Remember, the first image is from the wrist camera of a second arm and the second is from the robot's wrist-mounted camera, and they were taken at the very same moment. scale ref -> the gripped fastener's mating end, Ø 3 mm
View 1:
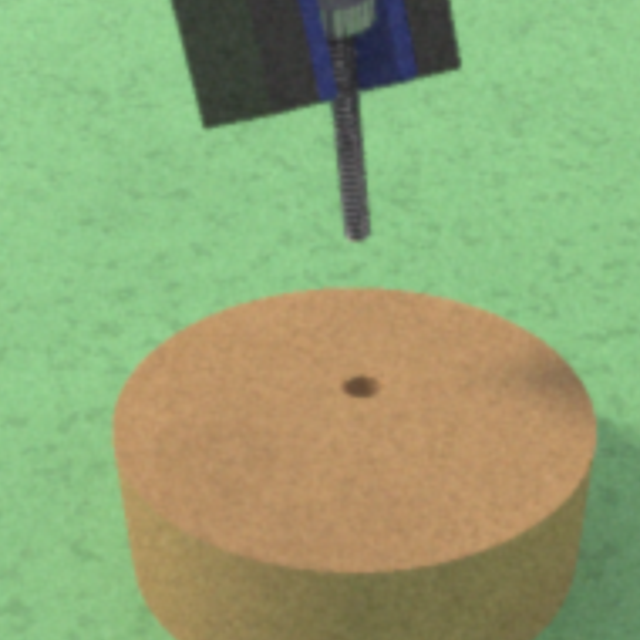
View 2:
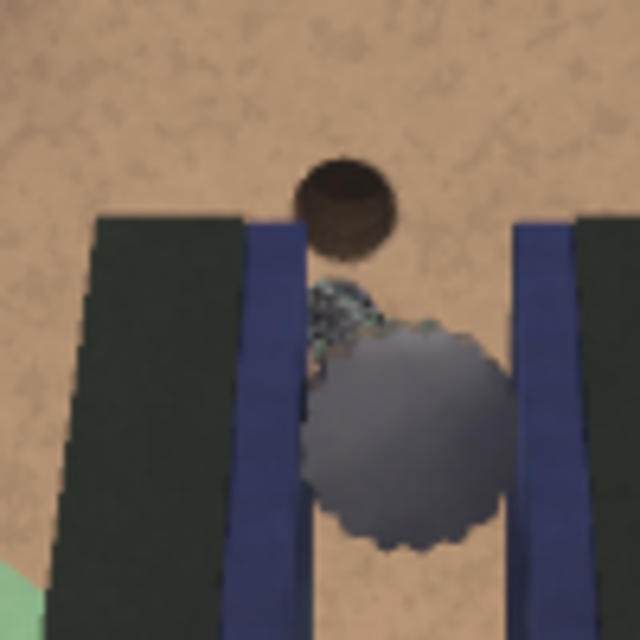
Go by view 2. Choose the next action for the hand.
Tilt the gripped fastener's back end 7 deg left, pivoting on its leading end. Shift the gripped fastener 1.0 mm up in the image. Then push it straight in.
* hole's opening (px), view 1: (362, 385)
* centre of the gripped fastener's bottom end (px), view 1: (357, 235)
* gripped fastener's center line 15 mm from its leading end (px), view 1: (344, 98)
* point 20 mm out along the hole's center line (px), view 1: (362, 223)
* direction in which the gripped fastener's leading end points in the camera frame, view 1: [0.07, 0.64, 0.77]
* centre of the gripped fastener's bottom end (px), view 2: (334, 313)
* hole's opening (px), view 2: (343, 210)
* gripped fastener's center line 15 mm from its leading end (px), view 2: (377, 384)
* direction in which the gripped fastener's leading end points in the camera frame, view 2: [-0.12, -0.20, 0.97]
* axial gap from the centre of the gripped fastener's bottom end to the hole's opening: 18.2 mm
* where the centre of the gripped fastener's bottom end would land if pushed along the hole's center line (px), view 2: (343, 232)
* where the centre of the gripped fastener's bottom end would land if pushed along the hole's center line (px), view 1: (358, 381)
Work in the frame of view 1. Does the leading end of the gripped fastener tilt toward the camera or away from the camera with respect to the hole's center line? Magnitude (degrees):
5 deg away
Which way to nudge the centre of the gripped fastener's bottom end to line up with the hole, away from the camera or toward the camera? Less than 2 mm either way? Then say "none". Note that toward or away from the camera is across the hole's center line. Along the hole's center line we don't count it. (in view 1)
none
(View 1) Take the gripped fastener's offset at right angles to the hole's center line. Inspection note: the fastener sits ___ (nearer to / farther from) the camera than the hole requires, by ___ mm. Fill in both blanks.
Farther from, 0.8 mm
